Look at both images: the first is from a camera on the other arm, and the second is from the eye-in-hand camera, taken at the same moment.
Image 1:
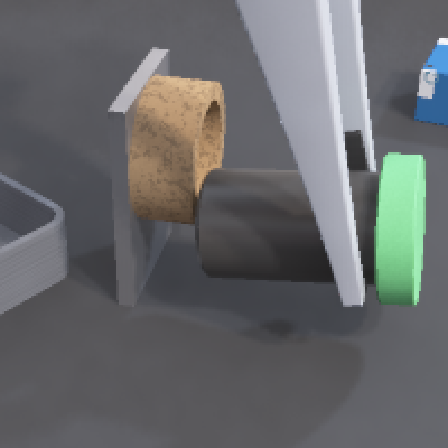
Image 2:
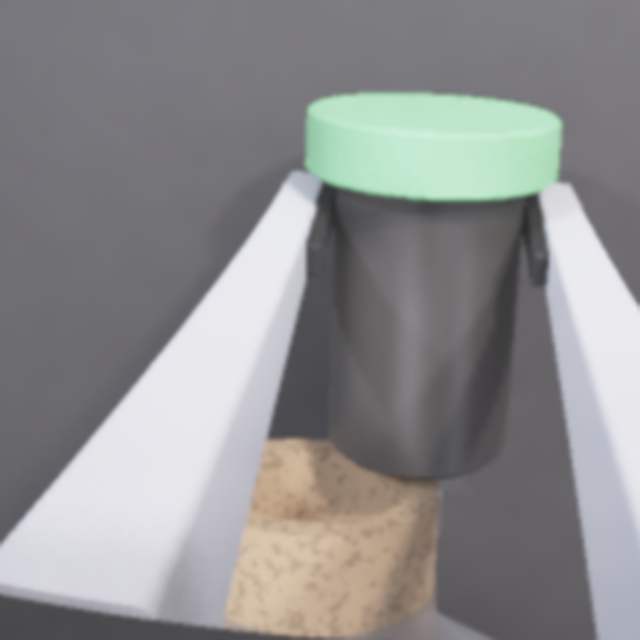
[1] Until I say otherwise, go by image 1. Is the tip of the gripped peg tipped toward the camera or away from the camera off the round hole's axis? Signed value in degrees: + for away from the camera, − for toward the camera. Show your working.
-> If it were straight, the gripped peg would be seen about 79° from end-on
It's seen about 75° from end-on
Its tail end leans 79 - 75 = 4° toward the camera, so its tip points away from the camera
Final answer: +4
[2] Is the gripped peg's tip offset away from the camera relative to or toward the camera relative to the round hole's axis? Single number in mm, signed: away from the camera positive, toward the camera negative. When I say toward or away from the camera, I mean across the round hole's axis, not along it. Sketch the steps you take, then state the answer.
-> Image 1: tip at (208, 223), round hole at (209, 154)
Image 2: tip at (416, 442), round hole at (312, 483)
Let g be the gap along the axis, d the offset away from image 1's camera, and s the offset downward in image 1
s ≈ 19.0 mm
In image 1 it looks 2.2 mm out along the axis: 0.98 g + 0.2 d - 0.01 s = 2.2
In image 2 it looks 17.5 mm across the axis (right is positive): -0.78 d + 0.62 s = 17.5
Solving: g = 3.9 mm, d = -7.3 mm
Final answer: -7.3
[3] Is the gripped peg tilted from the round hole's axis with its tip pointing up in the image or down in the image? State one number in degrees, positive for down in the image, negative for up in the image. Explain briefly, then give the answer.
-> Tip at (208, 223)
50 mm back along its center line: (390, 229)
If it were straight, that would be at (389, 247)
The difference has a component of 18.5 px up in the image
At about 3.75 px/mm, that's 18.5 / 3.75 = 4.9 mm
Its tail end leans asin(4.9 / 50) = 6° that way, so its tip points down in the image
Final answer: +6
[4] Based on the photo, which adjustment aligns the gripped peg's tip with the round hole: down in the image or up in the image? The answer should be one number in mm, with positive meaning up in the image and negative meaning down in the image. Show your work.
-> Tip at (208, 223), round hole at (209, 154)
Gap along the axis ≈ 3.9 mm
Pushed straight in, it lands at (195, 221)
Its miss has a component of 68.0 px down in the image
Scale that way ≈ 3.58 px/mm
Offset = 68.0 / 3.58 = 19.0 mm
Final answer: +19.0
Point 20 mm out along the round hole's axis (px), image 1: (278, 163)
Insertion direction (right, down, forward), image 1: [-0.97, -0.14, 0.17]
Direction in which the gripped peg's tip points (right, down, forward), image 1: [-0.97, -0.05, 0.25]
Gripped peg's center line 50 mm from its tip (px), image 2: (432, 159)
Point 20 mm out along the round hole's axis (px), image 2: (315, 367)
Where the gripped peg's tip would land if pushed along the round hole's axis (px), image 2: (415, 463)
